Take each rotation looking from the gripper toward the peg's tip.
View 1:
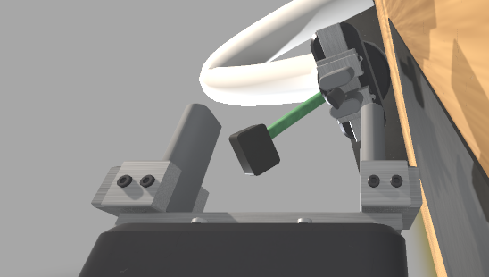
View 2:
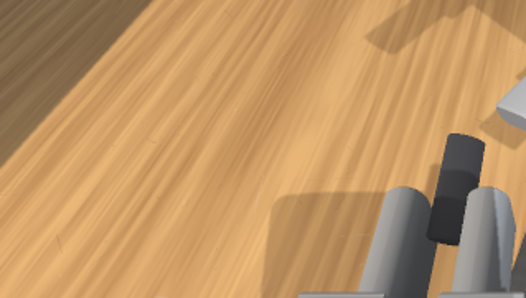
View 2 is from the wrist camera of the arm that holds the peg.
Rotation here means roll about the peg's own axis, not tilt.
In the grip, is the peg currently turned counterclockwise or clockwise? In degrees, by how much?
22° clockwise

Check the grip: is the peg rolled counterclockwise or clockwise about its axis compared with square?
Clockwise
